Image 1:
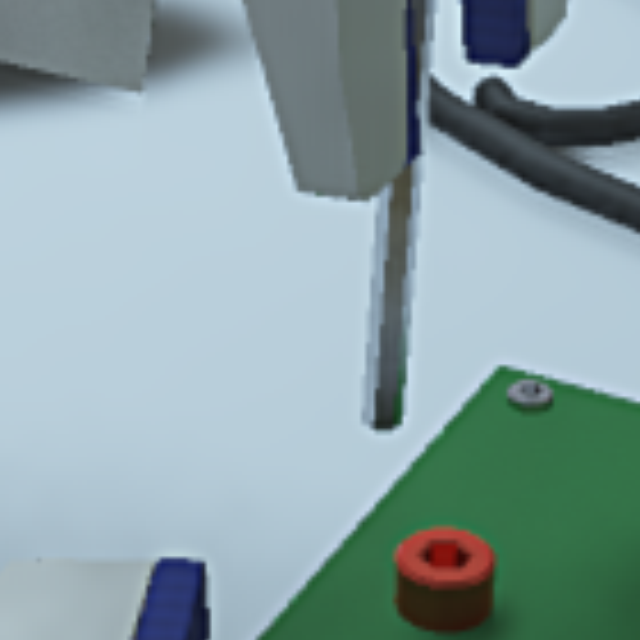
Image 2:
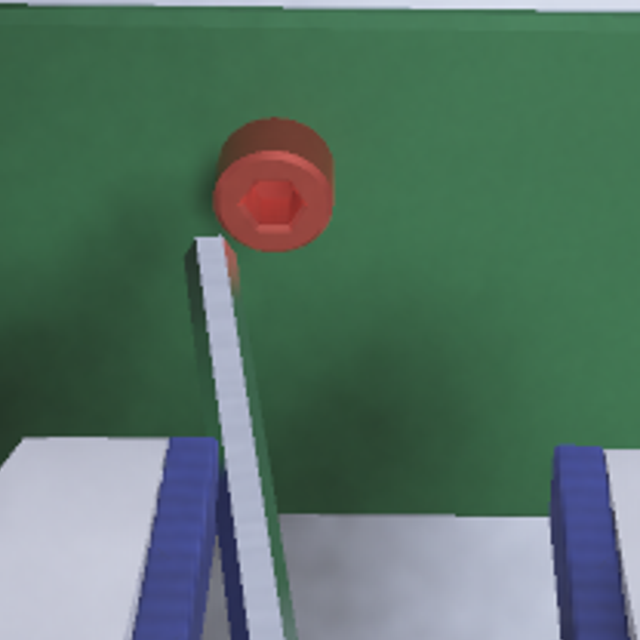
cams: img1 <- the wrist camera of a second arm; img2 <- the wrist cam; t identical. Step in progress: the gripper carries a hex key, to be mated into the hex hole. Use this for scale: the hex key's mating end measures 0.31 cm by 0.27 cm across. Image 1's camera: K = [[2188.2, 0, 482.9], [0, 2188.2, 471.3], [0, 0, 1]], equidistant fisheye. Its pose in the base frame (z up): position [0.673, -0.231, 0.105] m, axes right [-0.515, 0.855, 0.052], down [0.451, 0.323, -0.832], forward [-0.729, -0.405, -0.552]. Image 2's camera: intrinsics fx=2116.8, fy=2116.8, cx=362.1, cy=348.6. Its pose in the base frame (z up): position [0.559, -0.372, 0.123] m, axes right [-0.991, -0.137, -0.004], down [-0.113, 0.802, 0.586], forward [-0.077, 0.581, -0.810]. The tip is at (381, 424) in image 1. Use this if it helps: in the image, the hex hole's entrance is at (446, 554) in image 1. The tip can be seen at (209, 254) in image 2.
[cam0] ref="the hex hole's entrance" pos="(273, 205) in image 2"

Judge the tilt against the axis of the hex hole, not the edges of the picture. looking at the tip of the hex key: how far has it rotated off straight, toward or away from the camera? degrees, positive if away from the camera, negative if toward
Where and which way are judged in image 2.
+2°

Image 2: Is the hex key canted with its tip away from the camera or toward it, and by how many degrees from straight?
Tip away from the camera, 2°

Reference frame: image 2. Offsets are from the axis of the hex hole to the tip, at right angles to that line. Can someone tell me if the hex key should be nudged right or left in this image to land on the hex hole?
It should be nudged right.

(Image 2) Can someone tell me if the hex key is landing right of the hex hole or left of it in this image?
It's landing left of it.

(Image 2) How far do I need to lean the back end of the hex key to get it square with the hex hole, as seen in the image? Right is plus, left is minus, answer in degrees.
-8°

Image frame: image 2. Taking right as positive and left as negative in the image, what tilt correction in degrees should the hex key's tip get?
8°

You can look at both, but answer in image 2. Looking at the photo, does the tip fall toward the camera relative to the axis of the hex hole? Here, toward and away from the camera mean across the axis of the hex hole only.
Yes

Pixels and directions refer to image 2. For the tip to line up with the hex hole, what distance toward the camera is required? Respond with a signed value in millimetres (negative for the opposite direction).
-3.9
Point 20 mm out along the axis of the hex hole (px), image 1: (458, 328)
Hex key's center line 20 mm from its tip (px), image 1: (401, 164)
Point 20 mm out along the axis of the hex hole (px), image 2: (259, 392)
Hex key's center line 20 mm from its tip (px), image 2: (238, 460)
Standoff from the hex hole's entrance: 12.3 mm
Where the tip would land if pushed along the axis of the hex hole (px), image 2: (221, 147)
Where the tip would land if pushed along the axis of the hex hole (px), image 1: (377, 560)
